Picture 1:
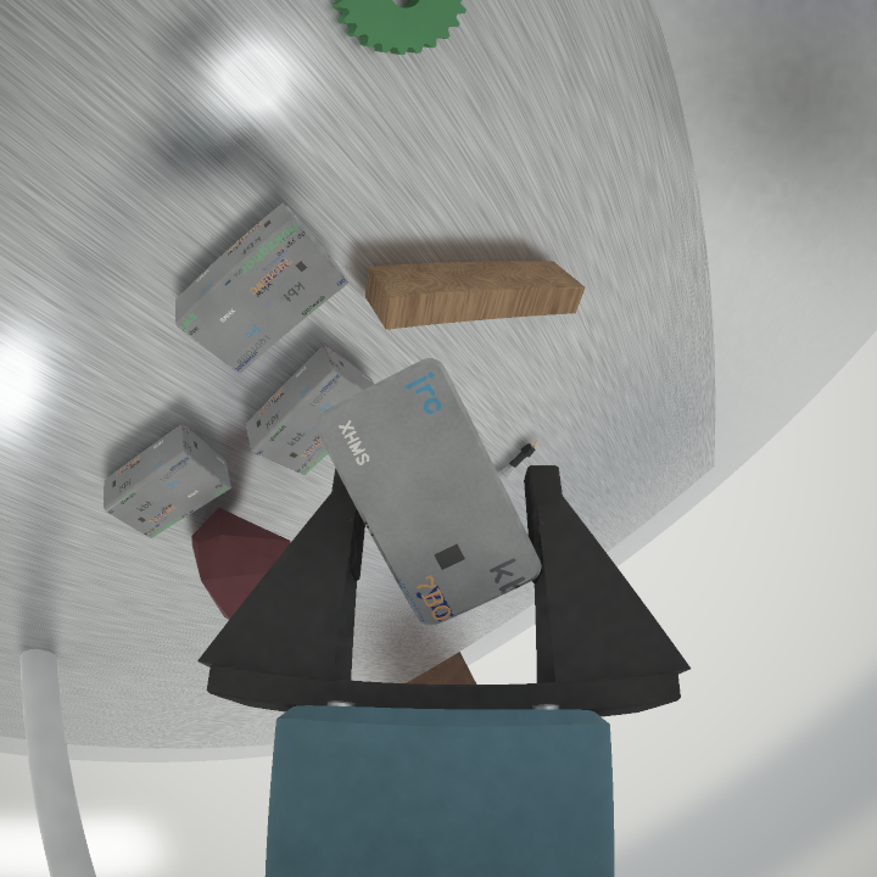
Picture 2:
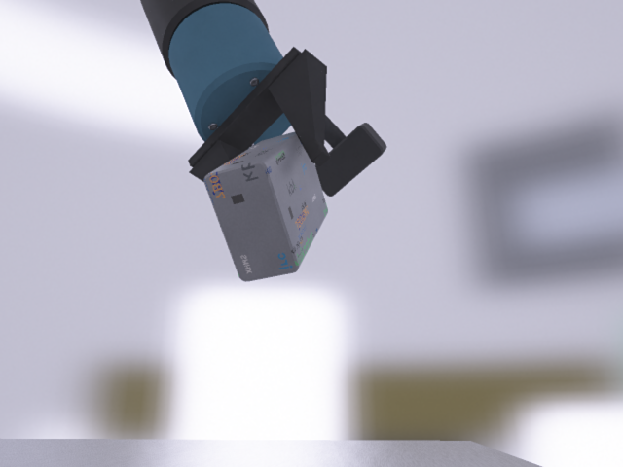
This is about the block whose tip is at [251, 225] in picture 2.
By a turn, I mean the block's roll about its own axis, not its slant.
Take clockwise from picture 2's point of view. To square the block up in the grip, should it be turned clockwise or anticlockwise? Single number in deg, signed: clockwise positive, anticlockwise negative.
-27
